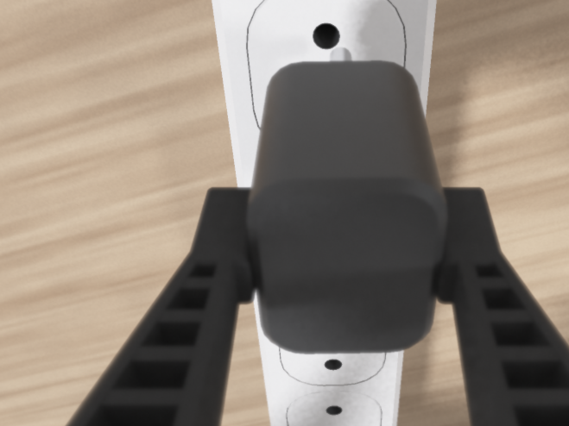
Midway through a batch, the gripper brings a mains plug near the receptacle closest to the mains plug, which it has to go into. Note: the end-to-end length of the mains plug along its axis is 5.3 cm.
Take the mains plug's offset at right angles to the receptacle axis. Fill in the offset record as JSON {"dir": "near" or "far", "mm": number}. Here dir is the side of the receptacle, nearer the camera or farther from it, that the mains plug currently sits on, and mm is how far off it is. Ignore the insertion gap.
{"dir": "far", "mm": 1}
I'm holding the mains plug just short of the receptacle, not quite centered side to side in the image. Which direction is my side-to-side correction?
Leftward.
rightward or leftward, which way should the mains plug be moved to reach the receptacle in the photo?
leftward
